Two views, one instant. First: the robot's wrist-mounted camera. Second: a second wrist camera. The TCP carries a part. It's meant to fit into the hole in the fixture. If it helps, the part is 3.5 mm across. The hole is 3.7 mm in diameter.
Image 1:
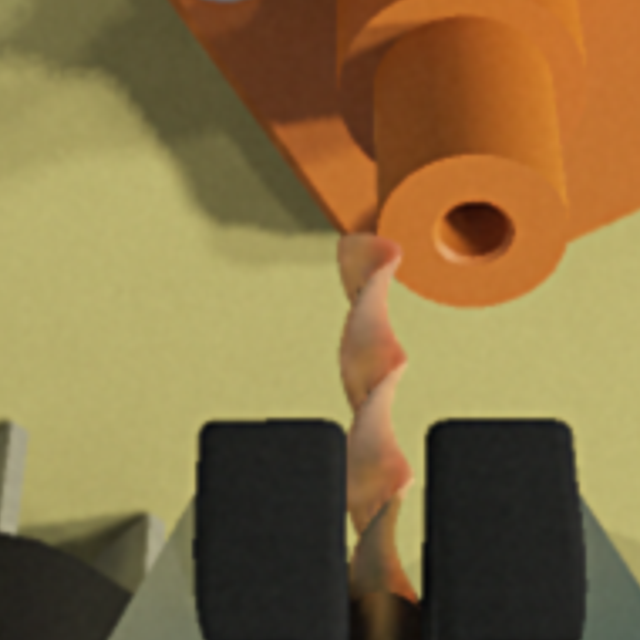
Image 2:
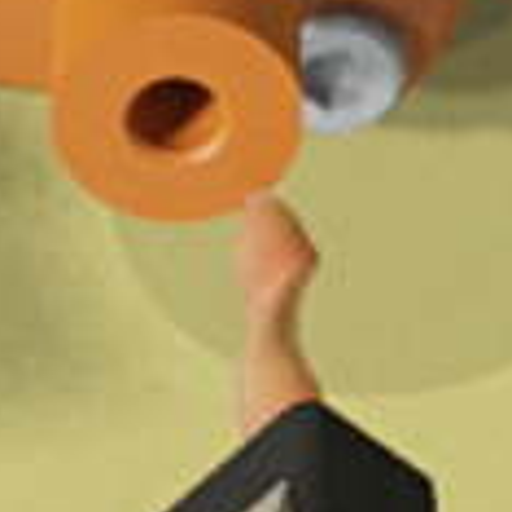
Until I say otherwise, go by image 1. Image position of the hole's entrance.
(473, 233)

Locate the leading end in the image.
(369, 246)

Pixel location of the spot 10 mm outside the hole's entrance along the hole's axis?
(482, 352)

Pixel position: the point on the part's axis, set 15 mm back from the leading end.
(376, 433)

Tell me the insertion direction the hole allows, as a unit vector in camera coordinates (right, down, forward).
[-0.02, -0.60, 0.80]

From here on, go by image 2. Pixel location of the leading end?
(277, 219)

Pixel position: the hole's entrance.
(177, 120)

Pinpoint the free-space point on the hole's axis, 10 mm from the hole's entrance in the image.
(175, 275)

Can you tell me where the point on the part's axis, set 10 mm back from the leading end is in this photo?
(280, 377)

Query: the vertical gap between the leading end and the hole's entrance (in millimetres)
1

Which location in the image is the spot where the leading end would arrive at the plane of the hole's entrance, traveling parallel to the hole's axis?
(276, 198)

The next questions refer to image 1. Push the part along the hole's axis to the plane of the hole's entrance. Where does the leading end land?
(369, 230)

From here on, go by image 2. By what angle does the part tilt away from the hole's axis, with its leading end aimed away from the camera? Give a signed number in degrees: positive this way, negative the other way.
0

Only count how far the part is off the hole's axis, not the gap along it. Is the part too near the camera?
No

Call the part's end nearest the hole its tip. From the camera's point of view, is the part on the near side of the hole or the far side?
The far side.
